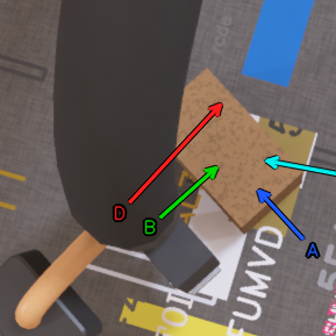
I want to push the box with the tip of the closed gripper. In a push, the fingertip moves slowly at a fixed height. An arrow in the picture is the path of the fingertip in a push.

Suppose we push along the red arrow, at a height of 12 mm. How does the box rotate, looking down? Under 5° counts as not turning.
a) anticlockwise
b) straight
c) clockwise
c
